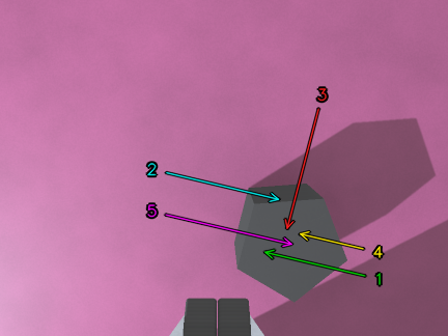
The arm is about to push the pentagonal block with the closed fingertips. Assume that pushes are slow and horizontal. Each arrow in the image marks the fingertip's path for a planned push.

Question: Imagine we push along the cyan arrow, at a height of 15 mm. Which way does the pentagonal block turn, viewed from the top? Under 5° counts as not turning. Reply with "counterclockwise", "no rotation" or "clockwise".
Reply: clockwise
